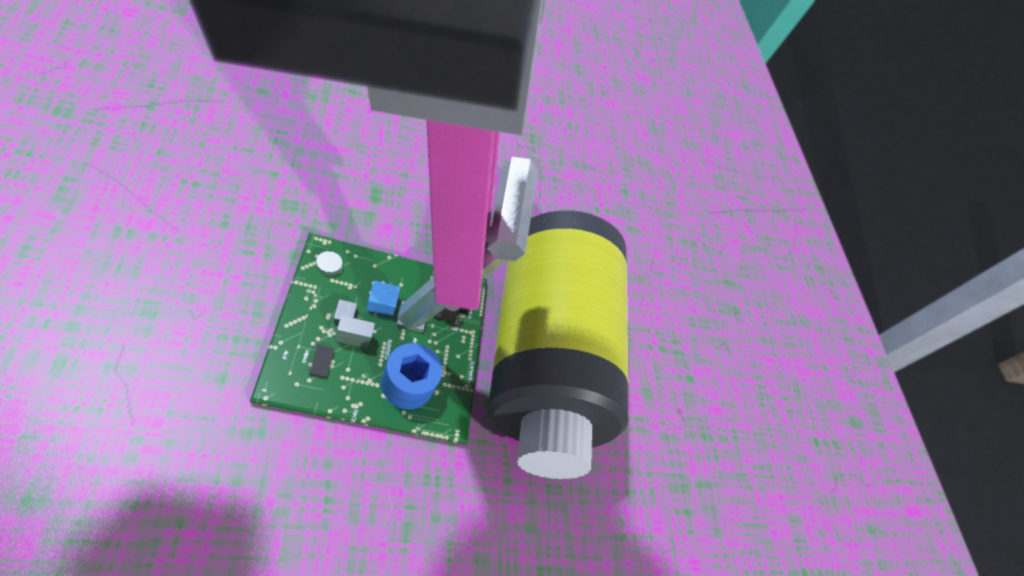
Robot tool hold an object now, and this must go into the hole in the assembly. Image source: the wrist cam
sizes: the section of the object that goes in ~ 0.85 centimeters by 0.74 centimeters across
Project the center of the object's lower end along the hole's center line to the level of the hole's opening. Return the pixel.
[408, 321]

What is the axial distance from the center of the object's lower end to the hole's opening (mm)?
2.7

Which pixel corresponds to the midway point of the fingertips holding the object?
[461, 282]

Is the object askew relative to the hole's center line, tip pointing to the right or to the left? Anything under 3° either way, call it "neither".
left

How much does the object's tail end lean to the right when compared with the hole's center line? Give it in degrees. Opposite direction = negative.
15

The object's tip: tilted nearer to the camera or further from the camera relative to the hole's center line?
further

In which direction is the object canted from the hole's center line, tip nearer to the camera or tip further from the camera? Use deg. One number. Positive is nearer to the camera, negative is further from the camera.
-5

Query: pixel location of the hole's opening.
[415, 368]

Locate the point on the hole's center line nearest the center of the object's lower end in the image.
[416, 363]

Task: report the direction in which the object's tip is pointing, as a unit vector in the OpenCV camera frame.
[-0.52, 0.36, 0.77]

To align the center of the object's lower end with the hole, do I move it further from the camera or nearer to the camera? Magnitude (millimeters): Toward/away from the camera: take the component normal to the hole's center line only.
13.8 mm nearer

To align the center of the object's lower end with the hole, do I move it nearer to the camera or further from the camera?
nearer

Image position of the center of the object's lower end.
[409, 316]

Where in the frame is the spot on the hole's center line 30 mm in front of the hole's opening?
[438, 315]

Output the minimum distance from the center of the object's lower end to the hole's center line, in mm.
15.5

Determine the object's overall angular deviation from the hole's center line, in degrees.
15
